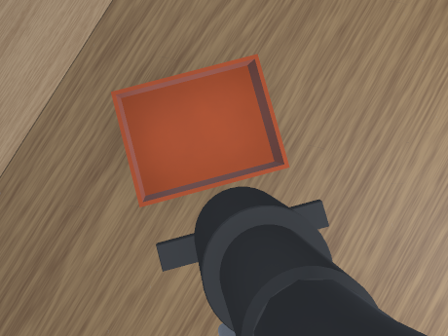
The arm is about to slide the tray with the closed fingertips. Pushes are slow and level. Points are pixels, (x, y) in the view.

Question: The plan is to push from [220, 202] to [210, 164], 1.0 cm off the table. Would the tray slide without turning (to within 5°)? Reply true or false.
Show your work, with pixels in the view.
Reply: In the view, it goes mostly up.
The center of mass is at [197, 129].
The push's line passes through the center of mass.
Pushing up, through the center of mass, slides it with almost no turn.
Answer: true
